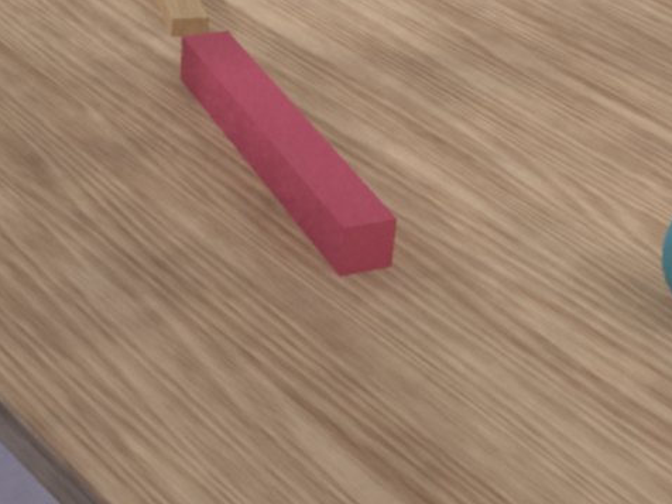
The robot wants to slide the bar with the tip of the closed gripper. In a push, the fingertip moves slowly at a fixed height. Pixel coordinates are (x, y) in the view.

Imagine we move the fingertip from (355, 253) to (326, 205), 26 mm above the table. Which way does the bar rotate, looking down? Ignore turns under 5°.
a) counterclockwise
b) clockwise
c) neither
c
